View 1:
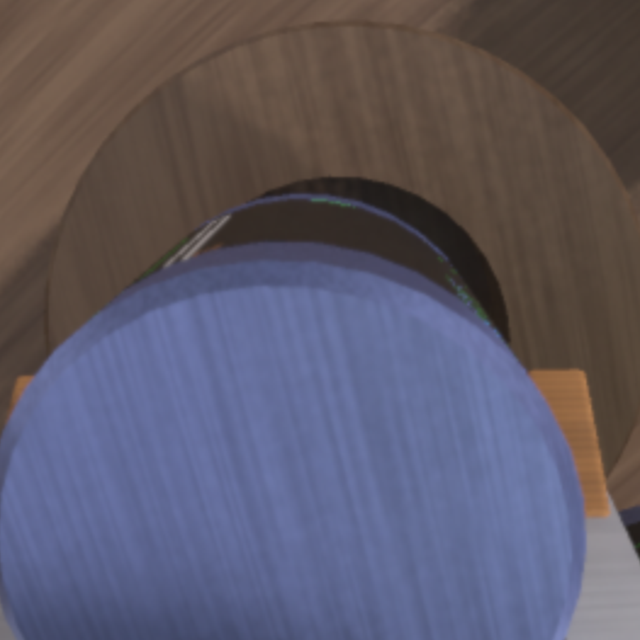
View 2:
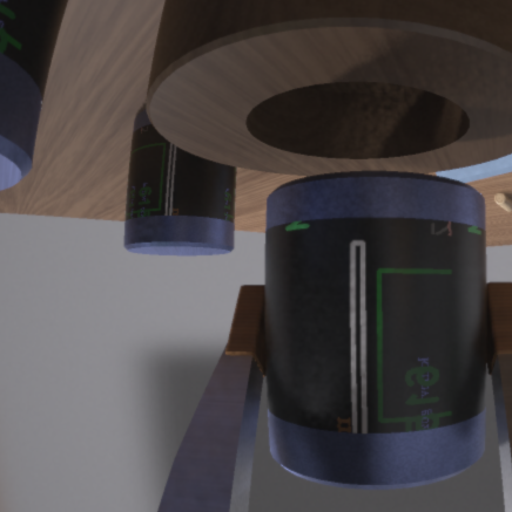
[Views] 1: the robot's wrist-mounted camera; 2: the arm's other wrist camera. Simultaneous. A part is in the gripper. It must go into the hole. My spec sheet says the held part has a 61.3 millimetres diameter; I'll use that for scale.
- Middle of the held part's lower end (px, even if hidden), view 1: [305, 375]
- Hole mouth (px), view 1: [338, 349]
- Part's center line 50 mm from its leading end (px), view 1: [291, 487]
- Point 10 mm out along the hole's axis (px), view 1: [338, 362]
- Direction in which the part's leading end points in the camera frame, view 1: [-0.04, -0.25, 0.97]
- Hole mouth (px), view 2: [357, 128]
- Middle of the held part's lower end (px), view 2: [376, 196]
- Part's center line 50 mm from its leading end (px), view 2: [376, 373]
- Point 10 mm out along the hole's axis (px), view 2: [357, 161]
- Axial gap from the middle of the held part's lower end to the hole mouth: 20 mm
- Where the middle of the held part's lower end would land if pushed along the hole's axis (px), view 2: [376, 128]
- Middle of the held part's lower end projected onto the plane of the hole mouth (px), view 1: [310, 346]
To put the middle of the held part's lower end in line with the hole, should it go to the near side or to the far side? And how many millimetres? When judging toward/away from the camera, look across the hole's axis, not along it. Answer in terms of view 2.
0 mm
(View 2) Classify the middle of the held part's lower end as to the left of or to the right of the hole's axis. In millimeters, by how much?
Right, 5 mm
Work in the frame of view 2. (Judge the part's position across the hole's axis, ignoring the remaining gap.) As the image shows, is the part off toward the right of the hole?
Yes
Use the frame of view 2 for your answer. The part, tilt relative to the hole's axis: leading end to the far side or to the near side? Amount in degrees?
0°
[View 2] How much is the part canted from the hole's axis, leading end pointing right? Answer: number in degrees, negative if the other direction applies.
1
